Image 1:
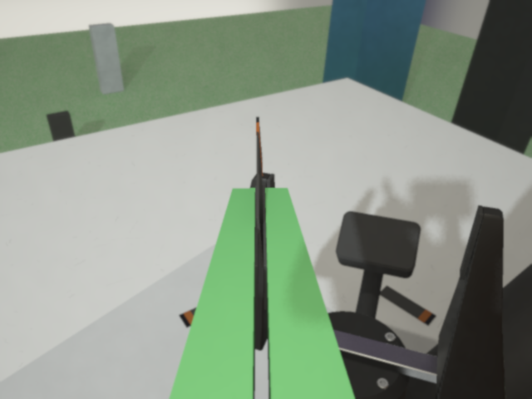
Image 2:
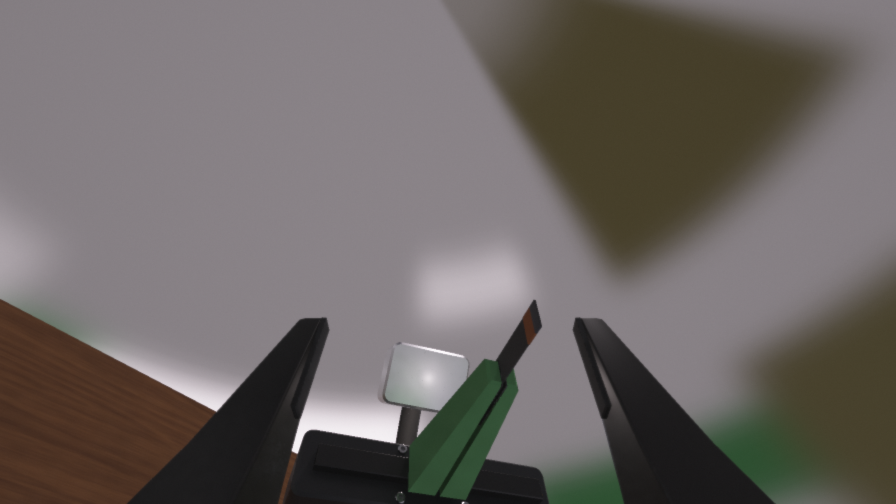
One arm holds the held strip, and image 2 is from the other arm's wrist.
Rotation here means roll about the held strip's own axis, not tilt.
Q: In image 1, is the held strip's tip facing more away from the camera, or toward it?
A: Away
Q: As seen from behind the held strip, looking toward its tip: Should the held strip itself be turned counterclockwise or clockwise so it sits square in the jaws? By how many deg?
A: Clockwise, 4°
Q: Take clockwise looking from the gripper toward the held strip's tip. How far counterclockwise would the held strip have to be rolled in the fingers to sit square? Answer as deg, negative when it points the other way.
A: -4
